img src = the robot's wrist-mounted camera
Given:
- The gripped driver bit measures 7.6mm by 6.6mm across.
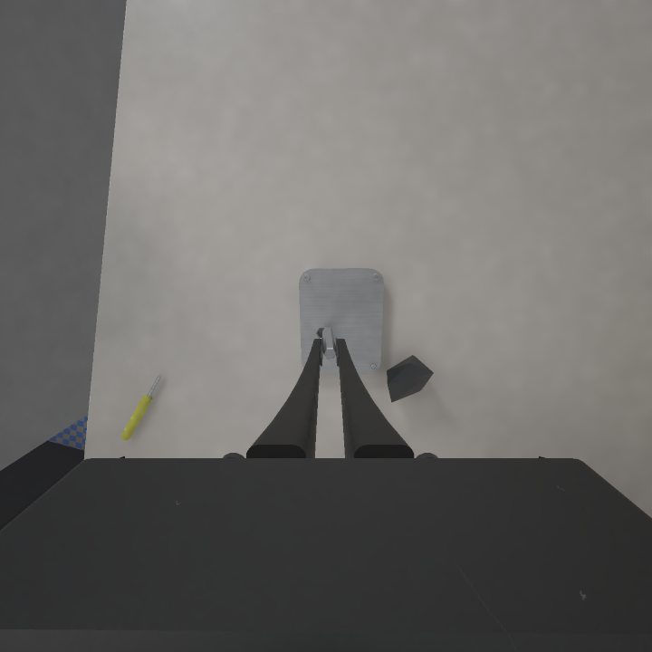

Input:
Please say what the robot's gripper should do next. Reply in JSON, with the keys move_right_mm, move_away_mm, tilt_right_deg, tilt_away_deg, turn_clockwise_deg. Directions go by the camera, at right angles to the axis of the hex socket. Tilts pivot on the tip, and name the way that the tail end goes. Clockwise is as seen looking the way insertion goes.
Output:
{"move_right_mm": -3.3, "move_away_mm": 3.0, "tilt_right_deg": -4, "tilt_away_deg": 0, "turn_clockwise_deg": 0}
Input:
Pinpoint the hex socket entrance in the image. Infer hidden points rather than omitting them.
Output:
(322, 333)
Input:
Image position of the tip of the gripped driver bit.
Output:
(327, 331)
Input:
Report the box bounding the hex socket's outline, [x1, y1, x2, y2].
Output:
[317, 328, 328, 338]
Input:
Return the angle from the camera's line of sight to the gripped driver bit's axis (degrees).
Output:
16°
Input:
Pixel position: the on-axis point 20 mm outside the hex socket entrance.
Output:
(321, 341)
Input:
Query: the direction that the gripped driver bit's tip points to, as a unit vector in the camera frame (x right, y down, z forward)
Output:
[-0.02, -0.26, 0.97]
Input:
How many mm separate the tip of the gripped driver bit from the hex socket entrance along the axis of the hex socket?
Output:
Hard to tell from this far: probably 0 to 19 mm. A closer look would help.
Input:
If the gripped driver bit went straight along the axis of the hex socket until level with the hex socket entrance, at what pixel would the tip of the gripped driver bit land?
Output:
(327, 330)
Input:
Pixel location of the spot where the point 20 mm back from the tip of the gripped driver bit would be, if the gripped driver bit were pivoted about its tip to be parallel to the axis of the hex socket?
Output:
(326, 339)
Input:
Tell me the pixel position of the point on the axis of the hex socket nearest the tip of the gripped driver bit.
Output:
(322, 334)
